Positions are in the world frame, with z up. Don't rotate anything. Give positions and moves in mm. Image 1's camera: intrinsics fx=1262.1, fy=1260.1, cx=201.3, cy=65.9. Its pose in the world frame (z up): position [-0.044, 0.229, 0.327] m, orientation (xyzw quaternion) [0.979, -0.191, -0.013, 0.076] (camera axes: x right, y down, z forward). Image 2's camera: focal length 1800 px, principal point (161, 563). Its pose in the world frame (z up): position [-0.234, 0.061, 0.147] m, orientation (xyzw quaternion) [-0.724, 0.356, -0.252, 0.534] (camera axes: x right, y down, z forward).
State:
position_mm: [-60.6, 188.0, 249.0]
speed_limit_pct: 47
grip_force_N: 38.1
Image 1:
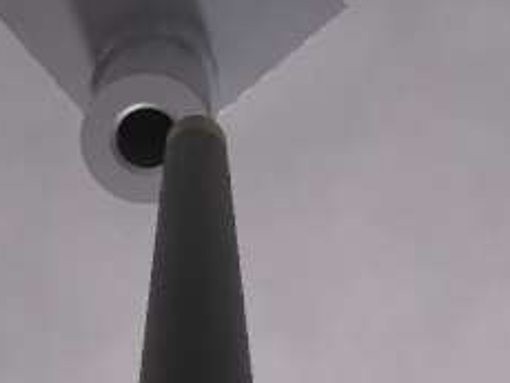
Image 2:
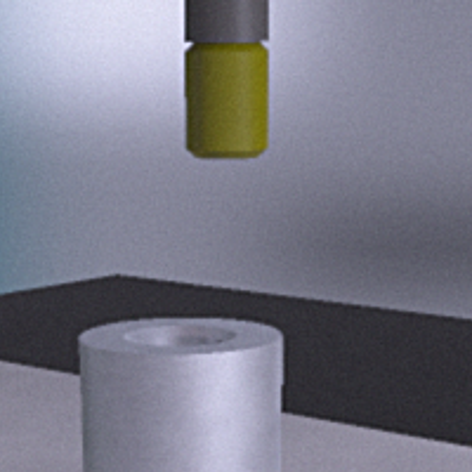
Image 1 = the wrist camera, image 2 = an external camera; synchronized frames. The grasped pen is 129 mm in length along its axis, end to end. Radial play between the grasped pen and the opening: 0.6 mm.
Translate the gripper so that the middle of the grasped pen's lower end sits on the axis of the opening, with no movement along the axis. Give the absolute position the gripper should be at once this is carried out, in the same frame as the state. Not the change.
[-70.0, 188.0, 249.0]
